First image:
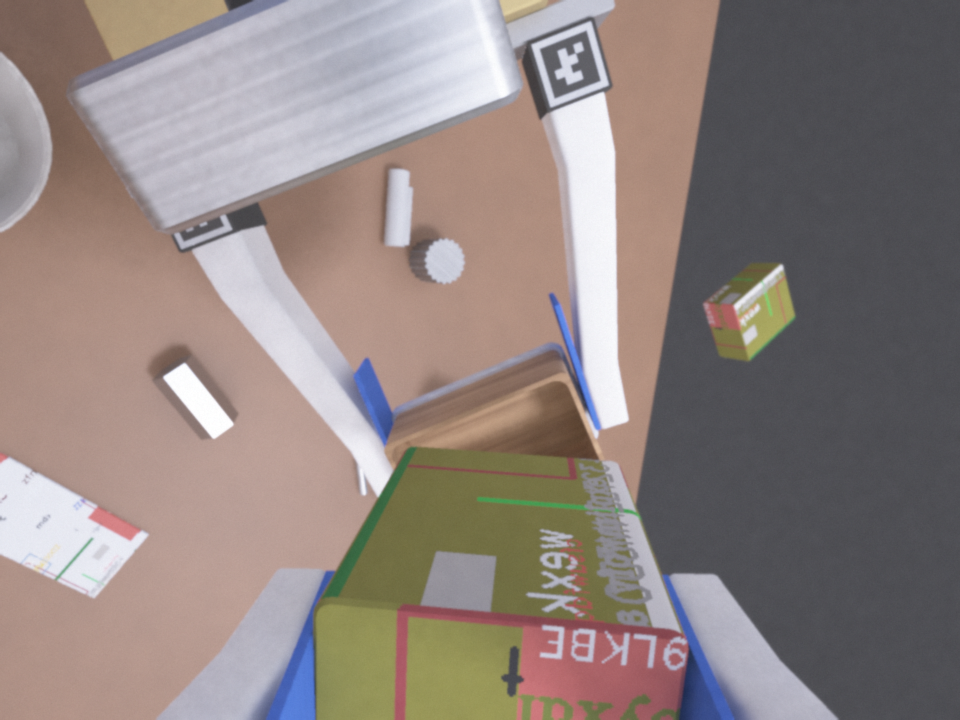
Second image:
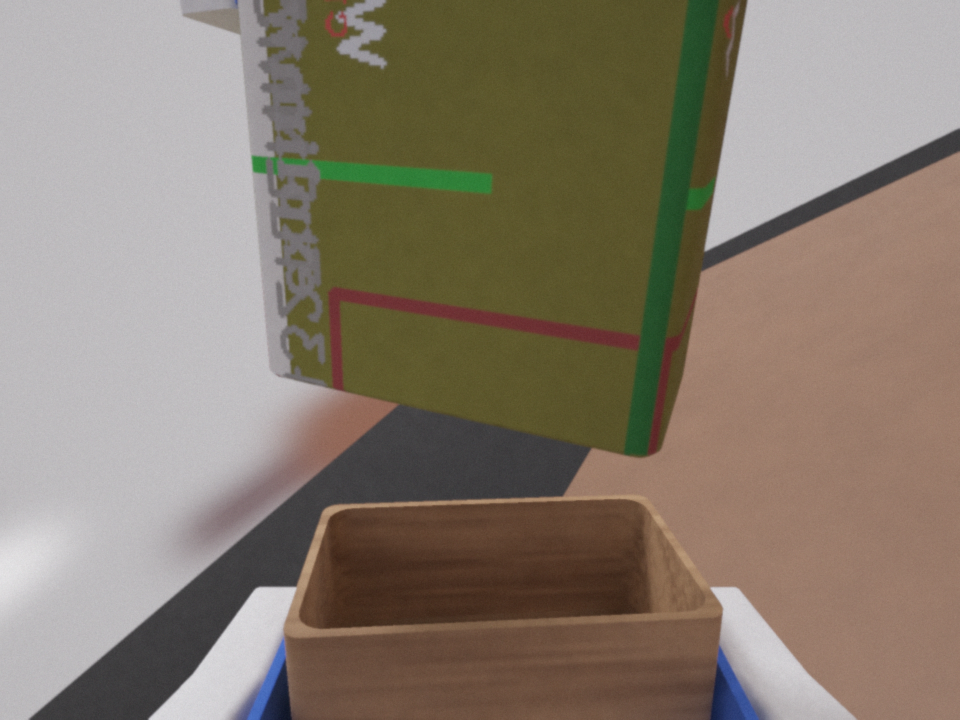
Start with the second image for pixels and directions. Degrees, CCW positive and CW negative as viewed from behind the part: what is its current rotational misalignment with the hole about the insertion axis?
-27°
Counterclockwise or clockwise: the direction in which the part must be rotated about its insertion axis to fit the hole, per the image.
counterclockwise
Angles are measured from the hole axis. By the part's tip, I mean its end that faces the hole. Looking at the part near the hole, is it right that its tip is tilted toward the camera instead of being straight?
No
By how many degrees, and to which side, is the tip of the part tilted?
2° to the left
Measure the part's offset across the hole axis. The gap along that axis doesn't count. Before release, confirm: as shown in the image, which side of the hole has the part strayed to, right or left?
Left
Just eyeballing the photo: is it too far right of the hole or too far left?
It's too far left.
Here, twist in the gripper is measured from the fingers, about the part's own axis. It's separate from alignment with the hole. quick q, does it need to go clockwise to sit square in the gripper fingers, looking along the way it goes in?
no
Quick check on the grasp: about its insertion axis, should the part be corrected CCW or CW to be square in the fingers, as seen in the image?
CCW
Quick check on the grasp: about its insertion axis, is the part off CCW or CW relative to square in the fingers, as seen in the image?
CW
